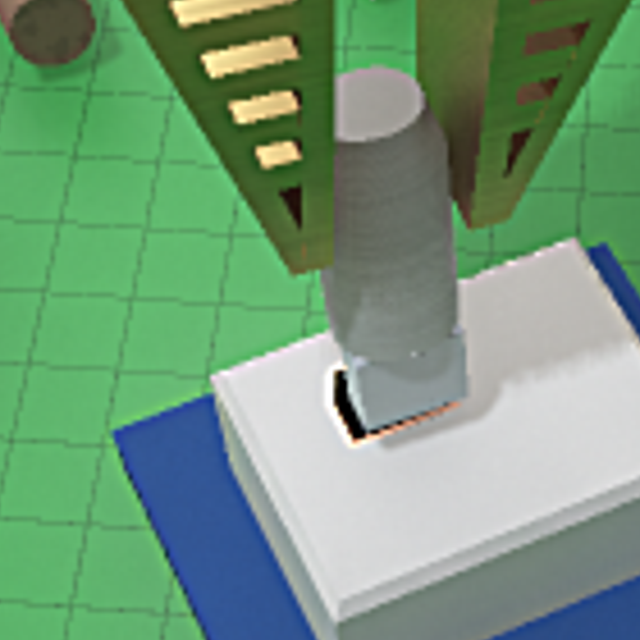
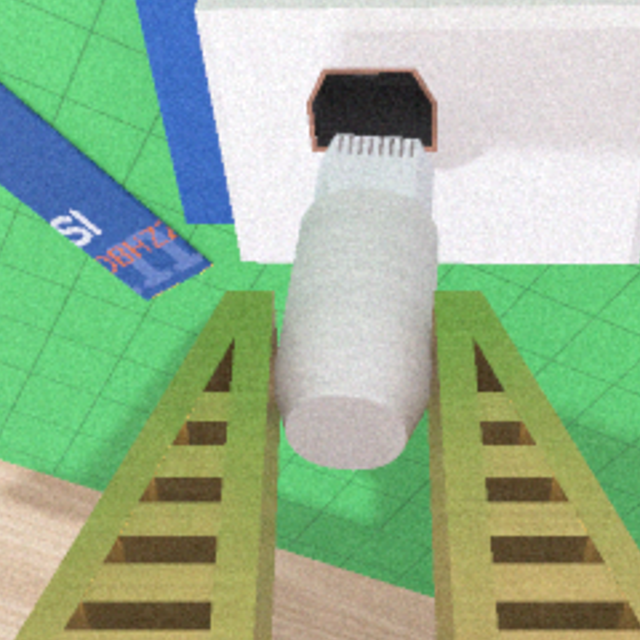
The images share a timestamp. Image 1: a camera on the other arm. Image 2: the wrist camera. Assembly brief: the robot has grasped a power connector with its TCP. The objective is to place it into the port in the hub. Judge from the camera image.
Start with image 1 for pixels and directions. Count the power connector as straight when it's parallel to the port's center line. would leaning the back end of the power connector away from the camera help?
no

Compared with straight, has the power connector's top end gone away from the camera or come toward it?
Away

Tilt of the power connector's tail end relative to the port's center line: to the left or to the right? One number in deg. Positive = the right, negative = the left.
-2

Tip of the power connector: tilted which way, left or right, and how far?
2° to the right

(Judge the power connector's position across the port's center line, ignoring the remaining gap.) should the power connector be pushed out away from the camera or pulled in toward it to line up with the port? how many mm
pushed out away from the camera, 3.9 mm

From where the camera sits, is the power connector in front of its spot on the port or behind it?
in front

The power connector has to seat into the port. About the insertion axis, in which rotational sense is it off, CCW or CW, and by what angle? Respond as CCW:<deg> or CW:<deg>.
CW:4

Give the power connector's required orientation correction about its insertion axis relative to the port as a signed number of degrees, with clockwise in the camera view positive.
-4°

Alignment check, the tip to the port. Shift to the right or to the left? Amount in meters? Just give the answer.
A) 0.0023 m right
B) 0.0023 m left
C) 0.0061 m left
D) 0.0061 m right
B
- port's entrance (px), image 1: (385, 390)
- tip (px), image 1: (403, 385)
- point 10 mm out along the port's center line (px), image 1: (381, 341)
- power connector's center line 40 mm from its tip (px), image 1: (369, 121)
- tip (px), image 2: (376, 172)
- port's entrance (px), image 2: (371, 110)
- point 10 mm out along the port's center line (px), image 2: (366, 167)
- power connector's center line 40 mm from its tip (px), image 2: (347, 417)
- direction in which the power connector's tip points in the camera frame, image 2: [0.08, -0.72, 0.69]
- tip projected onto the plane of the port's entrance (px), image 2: (379, 139)
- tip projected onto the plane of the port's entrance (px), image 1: (405, 414)

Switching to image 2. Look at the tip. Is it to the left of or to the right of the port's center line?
right

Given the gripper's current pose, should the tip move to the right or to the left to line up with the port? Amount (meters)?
left, 0.0013 m
